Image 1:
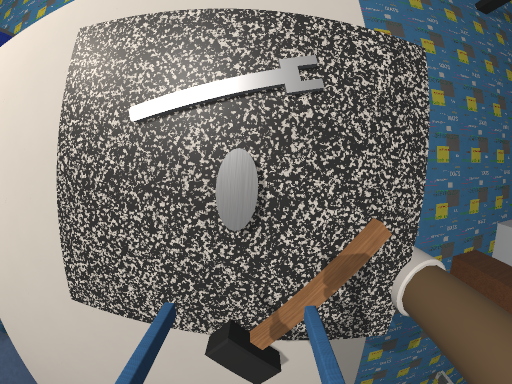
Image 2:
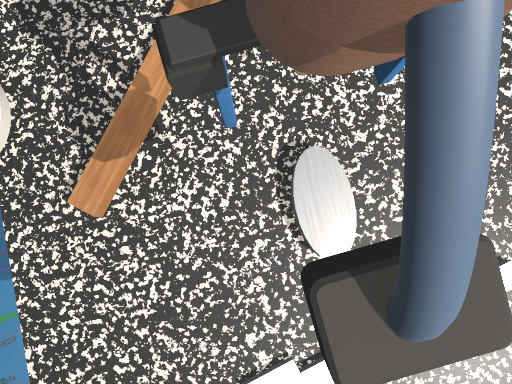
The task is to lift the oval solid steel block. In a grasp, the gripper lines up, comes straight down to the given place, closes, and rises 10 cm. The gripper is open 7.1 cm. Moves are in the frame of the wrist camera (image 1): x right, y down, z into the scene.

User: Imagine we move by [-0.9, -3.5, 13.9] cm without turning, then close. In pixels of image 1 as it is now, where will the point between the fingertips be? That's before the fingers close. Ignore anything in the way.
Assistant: [238, 220]

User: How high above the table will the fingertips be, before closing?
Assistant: 0.6 cm

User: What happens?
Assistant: It slips out of the fingers as they lift.
